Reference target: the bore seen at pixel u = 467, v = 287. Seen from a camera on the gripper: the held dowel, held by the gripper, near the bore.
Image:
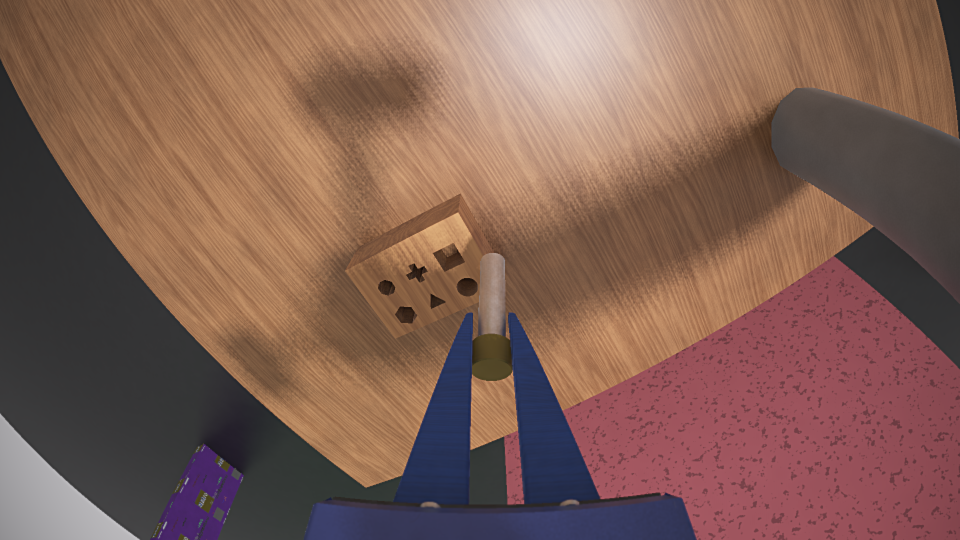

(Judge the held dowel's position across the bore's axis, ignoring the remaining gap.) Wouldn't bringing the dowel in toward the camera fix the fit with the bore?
No

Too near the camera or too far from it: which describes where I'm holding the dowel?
Too near the camera.

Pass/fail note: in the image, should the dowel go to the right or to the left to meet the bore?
To the left

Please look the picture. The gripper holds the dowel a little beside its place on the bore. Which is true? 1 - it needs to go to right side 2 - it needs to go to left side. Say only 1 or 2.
2

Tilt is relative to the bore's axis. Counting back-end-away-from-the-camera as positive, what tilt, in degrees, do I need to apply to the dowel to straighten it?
-17 degrees

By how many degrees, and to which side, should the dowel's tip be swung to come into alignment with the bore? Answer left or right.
2 degrees, left
